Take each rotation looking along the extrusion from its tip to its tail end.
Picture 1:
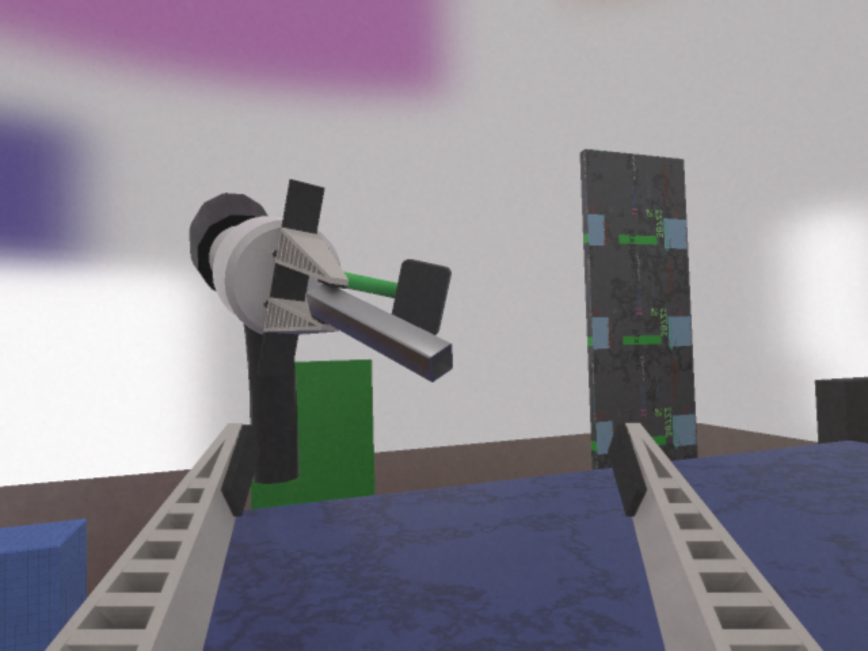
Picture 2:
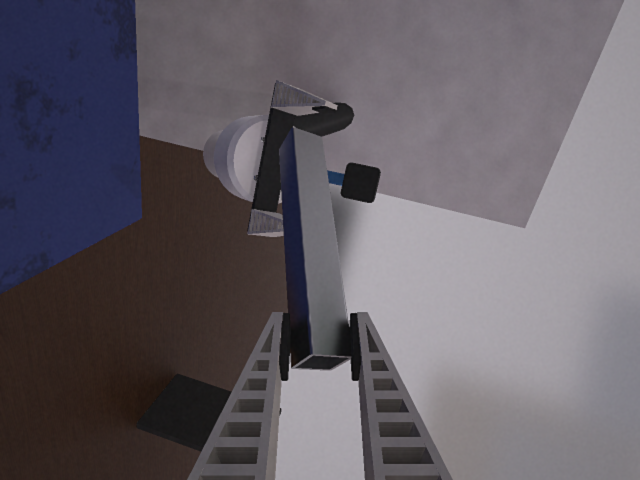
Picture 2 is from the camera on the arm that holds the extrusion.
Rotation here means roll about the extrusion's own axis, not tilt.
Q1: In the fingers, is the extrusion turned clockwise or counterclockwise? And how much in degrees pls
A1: counterclockwise, 28°
